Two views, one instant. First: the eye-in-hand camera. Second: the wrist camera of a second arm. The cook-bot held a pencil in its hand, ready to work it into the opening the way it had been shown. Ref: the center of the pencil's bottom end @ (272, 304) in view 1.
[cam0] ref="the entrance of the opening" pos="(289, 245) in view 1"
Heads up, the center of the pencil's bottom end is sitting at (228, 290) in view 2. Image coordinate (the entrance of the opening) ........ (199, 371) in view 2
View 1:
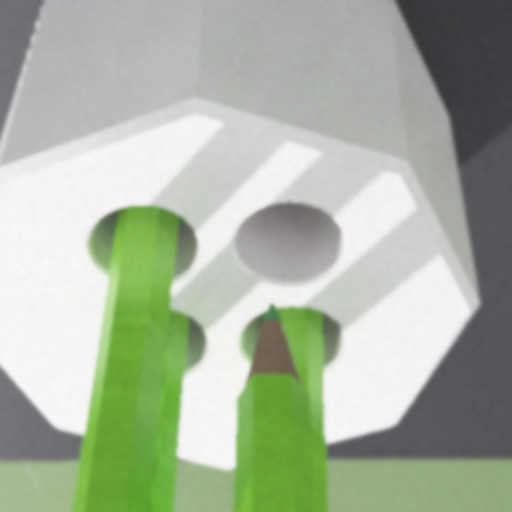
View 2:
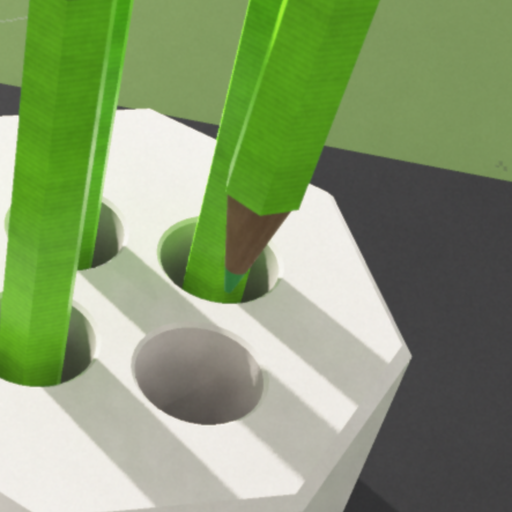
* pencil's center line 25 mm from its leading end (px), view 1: (273, 470)
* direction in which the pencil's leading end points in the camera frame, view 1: [0.02, -0.58, 0.82]
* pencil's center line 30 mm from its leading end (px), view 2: (308, 61)
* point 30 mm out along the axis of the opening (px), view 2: (255, 164)
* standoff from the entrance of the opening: 11.1 mm
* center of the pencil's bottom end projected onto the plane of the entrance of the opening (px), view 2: (209, 359)
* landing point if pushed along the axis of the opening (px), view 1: (272, 241)
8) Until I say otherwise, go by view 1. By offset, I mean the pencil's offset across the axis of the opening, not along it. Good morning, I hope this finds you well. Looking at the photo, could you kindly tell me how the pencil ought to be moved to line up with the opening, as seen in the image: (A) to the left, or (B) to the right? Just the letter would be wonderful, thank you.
B
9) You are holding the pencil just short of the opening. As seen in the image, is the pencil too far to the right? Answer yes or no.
No
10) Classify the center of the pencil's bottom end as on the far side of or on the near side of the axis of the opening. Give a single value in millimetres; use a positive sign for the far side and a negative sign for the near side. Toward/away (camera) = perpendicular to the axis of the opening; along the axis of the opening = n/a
-0.7
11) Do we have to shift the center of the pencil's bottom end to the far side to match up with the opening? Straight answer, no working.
yes
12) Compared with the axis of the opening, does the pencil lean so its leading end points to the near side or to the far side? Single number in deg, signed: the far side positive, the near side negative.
+2.9
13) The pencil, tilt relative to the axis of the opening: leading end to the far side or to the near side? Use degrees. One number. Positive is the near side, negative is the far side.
-2.9
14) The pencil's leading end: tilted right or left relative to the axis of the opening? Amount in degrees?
left, 0.8°
